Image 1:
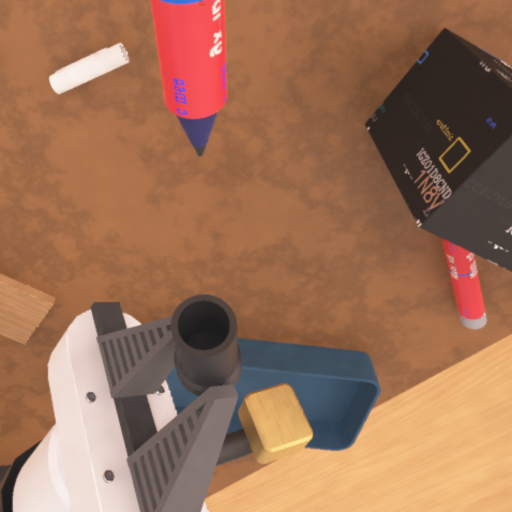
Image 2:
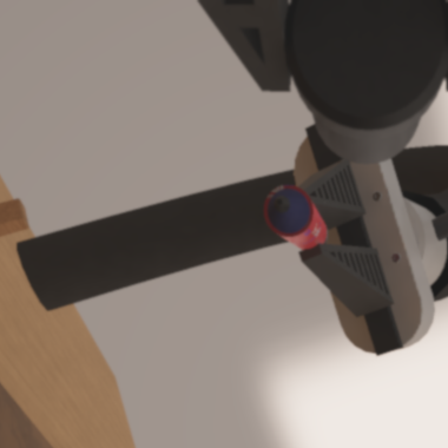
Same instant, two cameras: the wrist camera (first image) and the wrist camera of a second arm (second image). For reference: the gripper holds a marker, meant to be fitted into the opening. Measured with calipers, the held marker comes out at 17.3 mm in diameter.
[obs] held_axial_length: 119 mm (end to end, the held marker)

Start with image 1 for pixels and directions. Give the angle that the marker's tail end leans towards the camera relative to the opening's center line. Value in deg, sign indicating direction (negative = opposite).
0
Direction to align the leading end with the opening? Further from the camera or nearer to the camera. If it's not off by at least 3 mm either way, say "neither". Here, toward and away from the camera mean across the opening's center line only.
nearer
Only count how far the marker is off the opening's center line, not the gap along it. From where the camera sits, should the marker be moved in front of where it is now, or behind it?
in front
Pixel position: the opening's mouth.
(203, 324)
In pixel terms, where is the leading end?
(200, 154)
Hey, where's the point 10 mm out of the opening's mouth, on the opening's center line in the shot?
(202, 311)
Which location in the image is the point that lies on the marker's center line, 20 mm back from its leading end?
(196, 107)
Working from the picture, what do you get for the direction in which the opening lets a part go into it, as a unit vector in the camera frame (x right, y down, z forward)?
[0.11, 0.65, 0.75]
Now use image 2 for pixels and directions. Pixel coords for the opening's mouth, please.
(366, 105)
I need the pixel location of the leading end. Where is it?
(279, 201)
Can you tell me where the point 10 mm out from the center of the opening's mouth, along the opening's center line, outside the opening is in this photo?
(366, 118)
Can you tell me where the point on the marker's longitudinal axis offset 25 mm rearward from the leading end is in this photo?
(288, 211)
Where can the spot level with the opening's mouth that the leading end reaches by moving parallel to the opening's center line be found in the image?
(245, 165)
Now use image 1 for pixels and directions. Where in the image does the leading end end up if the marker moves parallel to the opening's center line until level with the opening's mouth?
(208, 253)
